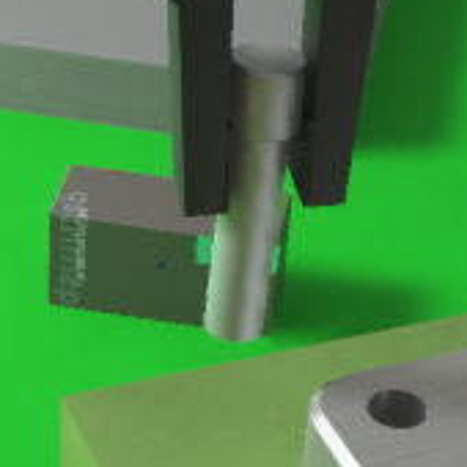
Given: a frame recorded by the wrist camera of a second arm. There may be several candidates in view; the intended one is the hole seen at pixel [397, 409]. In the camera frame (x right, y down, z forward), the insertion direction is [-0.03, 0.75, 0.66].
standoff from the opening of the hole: 9.4 mm
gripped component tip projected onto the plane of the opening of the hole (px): (229, 367)
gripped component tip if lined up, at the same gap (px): (404, 367)

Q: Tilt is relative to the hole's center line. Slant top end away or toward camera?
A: toward

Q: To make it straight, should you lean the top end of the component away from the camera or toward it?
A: toward
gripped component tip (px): (233, 325)
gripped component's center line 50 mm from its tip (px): (267, 68)

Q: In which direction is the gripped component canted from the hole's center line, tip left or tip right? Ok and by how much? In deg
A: left, 2°

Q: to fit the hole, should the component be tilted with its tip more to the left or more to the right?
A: right
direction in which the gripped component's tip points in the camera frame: [-0.07, 0.78, 0.62]

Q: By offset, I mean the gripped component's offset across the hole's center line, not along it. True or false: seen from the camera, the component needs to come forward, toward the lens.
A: True

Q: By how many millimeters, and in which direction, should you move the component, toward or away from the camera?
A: 6.4 mm toward the camera
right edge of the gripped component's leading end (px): (262, 330)
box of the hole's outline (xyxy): [366, 390, 428, 428]
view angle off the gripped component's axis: 57°
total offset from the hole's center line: 31.3 mm
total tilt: 4°
